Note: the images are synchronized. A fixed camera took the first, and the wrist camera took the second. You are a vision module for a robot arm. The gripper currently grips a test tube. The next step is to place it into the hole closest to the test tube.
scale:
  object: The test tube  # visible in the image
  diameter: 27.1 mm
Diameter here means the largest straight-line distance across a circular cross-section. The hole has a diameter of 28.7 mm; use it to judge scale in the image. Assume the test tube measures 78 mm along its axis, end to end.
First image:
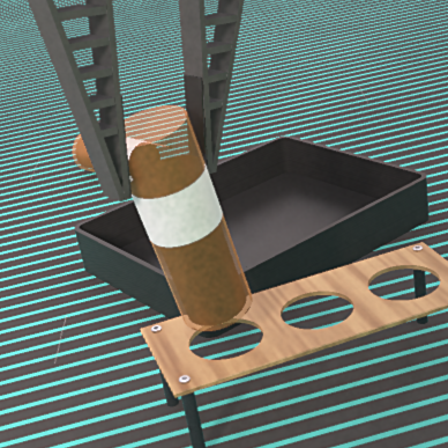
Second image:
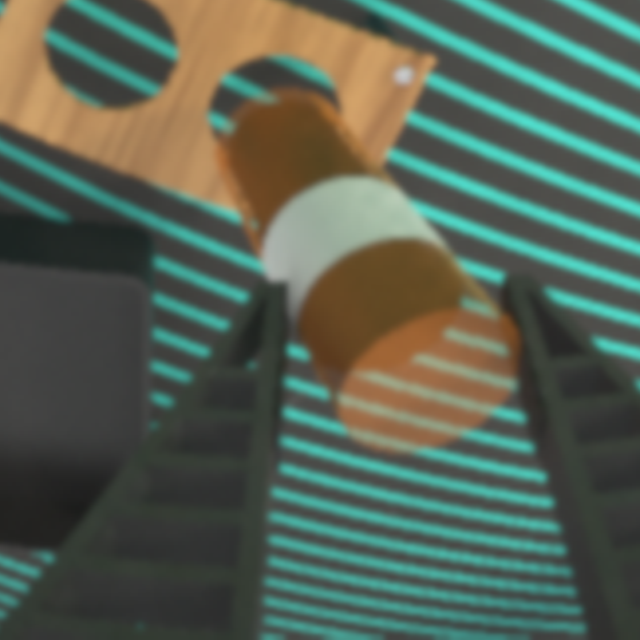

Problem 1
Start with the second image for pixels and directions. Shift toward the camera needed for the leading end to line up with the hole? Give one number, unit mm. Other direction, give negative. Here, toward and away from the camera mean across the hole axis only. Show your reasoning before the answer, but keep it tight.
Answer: The second image: leading end at (279, 145), hole at (274, 114)
The first image: leading end at (218, 309), hole at (225, 338)
Let g be the gap along the axis, d the offset away from the second image's camera, and s the offset to the right in the second image
s ≈ -0.2 mm
In the second image it looks 6.6 mm out along the axis: 0.44 g + 0.9 d = 6.6
In the first image it looks 11.2 mm out along the axis: 0.85 g + 0.36 d - 0.38 s = 11.2
Solving: g = 12.6 mm, d = 1.2 mm
Answer: 1.2

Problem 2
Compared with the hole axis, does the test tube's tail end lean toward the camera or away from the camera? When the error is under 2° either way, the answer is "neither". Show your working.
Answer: If it were straight, the test tube would be seen about 28° from end-on
It's seen about 31° from end-on
Its tail end leans 31 - 28 = 3° away from the camera, so its leading end points toward the camera
Answer: away
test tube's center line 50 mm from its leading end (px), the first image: (175, 198)
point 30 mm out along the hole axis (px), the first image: (212, 269)
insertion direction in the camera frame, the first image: [0.14, 0.87, 0.48]
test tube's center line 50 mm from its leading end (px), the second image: (363, 278)
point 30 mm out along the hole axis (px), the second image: (287, 180)
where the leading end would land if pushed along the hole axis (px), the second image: (274, 119)
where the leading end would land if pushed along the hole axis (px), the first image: (223, 337)
